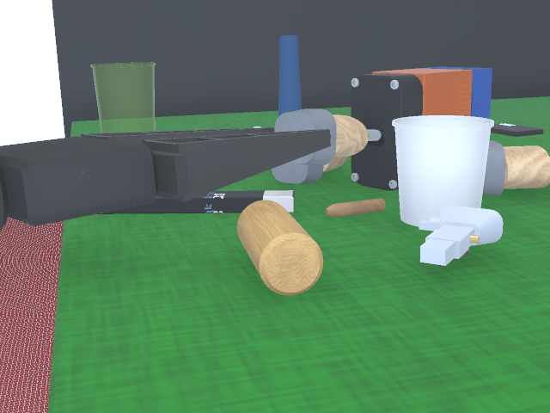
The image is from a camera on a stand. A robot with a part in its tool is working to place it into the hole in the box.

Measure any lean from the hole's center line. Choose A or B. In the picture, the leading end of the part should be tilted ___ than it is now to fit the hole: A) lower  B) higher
B
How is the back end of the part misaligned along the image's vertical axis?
Tilted up
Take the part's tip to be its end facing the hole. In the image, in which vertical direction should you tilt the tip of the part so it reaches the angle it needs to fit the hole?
Up
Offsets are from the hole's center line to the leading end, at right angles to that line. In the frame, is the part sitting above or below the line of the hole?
Above
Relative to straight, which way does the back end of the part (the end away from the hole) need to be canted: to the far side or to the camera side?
Far side
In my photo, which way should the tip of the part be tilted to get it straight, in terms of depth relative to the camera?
Toward the camera
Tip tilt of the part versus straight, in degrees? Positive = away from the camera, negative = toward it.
+12.4°
